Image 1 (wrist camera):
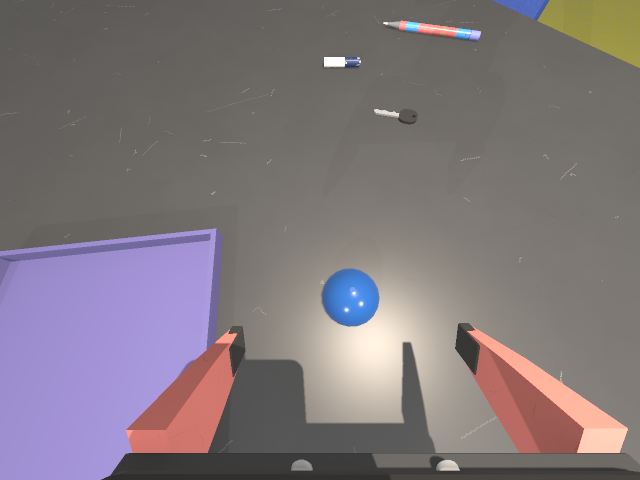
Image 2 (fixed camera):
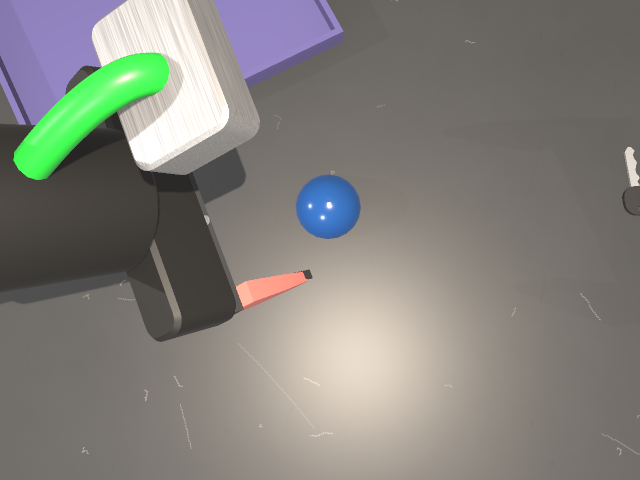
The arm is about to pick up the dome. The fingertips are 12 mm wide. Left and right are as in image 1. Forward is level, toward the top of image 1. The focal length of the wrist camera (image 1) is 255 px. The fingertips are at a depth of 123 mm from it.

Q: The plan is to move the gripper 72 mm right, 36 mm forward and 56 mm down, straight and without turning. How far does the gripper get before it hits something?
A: About 76 mm
